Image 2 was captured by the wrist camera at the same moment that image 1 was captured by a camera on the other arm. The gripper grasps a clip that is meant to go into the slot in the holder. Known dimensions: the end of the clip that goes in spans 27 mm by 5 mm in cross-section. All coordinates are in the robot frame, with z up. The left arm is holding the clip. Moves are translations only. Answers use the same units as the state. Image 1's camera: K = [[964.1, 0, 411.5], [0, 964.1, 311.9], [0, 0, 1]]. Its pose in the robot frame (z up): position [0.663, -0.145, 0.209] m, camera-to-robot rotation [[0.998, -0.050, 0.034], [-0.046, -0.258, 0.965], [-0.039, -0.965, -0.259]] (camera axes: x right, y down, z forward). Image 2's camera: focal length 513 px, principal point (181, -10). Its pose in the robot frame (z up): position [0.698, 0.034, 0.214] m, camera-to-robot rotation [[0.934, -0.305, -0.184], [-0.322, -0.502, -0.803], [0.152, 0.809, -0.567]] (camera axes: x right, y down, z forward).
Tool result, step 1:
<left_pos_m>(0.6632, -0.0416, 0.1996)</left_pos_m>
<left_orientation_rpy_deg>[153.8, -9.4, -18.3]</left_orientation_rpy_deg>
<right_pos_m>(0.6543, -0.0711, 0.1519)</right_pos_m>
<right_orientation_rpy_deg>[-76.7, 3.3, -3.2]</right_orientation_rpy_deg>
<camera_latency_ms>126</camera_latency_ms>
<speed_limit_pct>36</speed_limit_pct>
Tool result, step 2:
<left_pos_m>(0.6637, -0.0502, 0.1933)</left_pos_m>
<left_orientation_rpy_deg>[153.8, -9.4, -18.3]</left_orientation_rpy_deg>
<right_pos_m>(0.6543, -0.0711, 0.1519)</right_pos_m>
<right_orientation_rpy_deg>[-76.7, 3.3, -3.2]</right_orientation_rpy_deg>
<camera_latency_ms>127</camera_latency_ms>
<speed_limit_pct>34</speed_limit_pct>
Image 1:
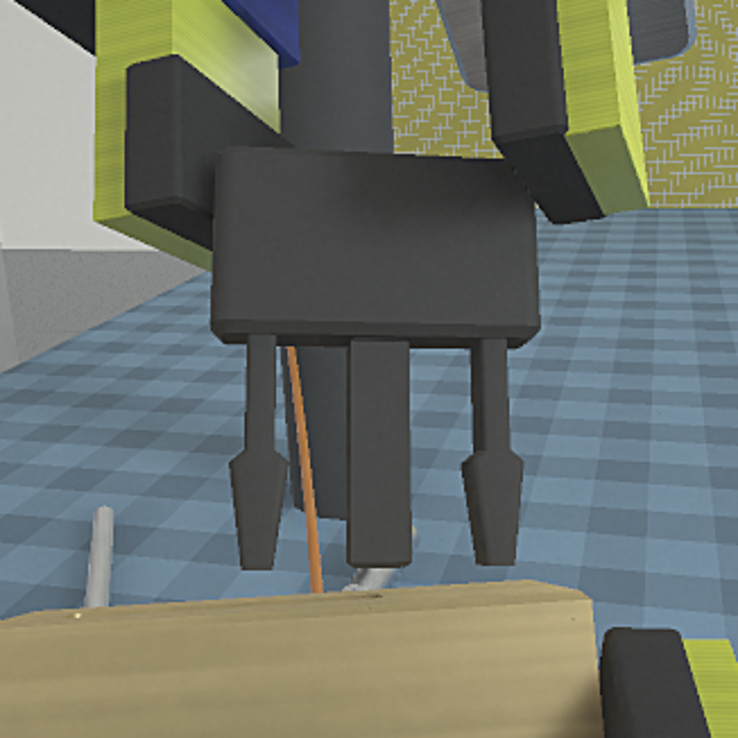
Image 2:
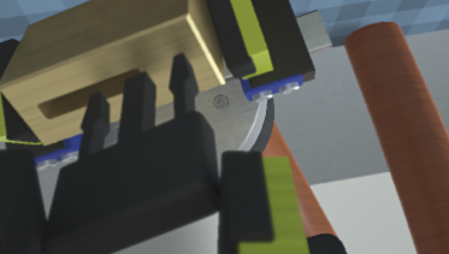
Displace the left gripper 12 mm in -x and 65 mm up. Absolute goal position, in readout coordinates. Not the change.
(0.6517, -0.0502, 0.2583)
